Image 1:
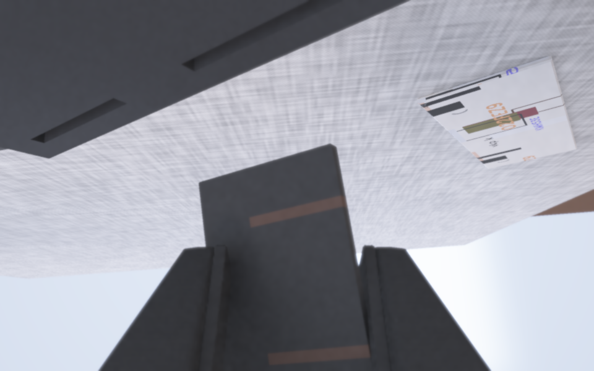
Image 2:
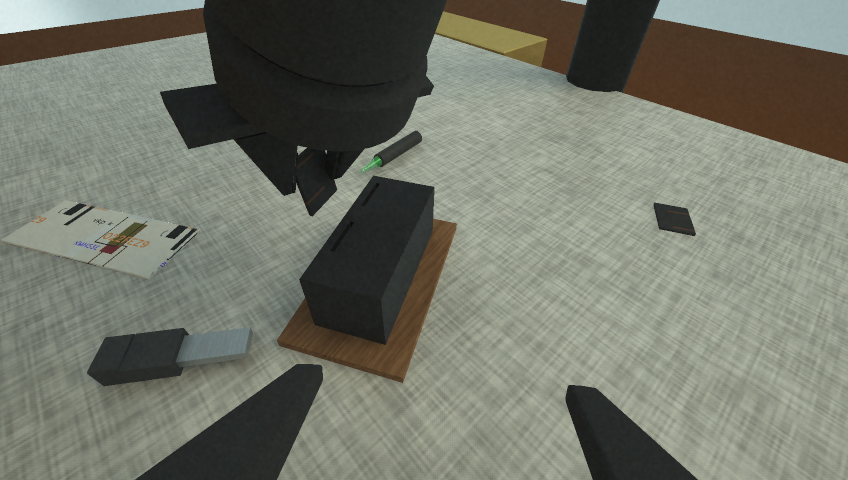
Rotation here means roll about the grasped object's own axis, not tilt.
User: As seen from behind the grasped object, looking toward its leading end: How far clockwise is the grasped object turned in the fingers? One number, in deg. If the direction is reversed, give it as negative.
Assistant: -27
